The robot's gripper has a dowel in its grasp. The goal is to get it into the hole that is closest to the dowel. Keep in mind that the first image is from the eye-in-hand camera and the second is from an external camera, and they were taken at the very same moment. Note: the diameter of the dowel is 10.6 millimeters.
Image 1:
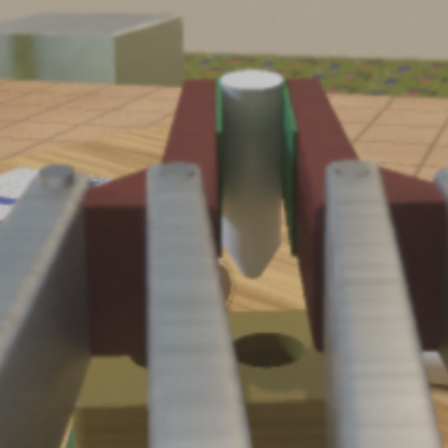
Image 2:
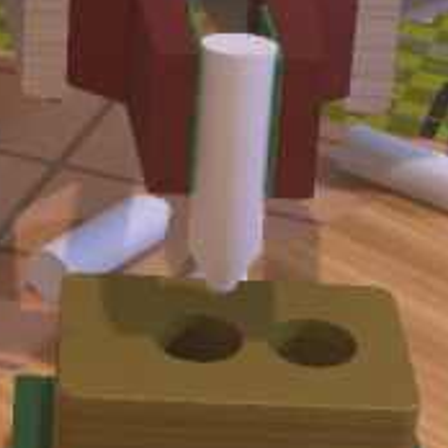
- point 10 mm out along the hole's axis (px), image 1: (265, 295)

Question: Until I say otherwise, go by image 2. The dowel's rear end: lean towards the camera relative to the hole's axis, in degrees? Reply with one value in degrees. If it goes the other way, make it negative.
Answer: -7

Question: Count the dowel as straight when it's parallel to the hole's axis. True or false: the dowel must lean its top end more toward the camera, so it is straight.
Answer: True
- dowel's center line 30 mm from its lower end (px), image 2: (236, 91)
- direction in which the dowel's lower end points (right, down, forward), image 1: [0.01, 0.97, 0.24]
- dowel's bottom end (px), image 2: (221, 287)
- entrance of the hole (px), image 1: (266, 349)
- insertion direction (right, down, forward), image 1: [0.02, 0.99, 0.12]
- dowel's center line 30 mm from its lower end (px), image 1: (251, 117)

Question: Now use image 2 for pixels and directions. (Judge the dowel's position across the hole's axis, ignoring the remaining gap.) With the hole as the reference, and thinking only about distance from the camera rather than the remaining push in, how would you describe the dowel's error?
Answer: Closer to the camera than the target
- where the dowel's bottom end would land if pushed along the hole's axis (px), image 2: (214, 356)

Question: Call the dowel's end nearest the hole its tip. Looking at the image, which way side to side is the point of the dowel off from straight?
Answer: Right

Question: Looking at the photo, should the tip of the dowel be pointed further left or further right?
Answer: It should be pointed further left.
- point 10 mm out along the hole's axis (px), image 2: (203, 280)
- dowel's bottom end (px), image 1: (252, 274)
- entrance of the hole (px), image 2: (197, 337)
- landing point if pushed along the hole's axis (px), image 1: (253, 337)

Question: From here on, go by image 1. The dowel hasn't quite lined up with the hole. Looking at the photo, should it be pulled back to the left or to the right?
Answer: It should be pulled back to the right.

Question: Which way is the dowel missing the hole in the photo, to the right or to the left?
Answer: It's missing it to the left.

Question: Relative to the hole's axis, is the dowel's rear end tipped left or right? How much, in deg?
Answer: right, 1 deg

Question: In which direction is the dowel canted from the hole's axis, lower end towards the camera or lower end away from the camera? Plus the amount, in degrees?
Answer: away, 7 deg

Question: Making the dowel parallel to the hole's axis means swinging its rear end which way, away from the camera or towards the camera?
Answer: away
